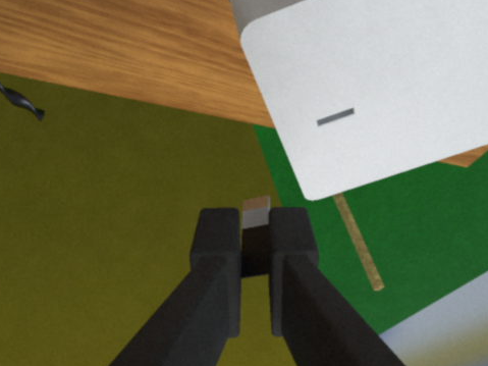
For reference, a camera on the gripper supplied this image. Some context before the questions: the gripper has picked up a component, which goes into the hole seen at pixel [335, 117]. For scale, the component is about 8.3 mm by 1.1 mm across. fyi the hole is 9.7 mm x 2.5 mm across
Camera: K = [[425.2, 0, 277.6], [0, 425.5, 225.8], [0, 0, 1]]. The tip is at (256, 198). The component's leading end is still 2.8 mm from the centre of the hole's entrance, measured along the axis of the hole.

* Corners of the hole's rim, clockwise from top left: (316, 121), (353, 108), (354, 114), (318, 127)
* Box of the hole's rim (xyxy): [316, 108, 354, 127]
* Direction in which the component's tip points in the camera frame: [0.00, -0.85, 0.53]
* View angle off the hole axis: 51 degrees
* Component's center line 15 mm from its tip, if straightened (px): (266, 242)
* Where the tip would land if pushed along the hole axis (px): (254, 191)
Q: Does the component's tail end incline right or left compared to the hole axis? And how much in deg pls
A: 11 degrees left
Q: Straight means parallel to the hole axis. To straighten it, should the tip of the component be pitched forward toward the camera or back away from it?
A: The tip should be pitched forward toward the camera.
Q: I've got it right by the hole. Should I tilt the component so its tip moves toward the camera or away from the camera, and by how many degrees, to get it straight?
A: Tip toward the camera, 6°
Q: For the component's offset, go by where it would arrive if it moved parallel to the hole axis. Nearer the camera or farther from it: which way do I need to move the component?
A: Nearer the camera.
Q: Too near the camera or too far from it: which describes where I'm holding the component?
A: Too far from it.
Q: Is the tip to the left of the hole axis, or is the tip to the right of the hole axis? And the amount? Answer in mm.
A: 27 mm left
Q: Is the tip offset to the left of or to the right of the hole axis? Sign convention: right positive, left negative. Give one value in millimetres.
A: -27
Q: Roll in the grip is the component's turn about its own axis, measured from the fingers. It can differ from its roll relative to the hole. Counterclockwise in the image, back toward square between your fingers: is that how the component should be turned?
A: No
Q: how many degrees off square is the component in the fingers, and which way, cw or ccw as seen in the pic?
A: 22° ccw
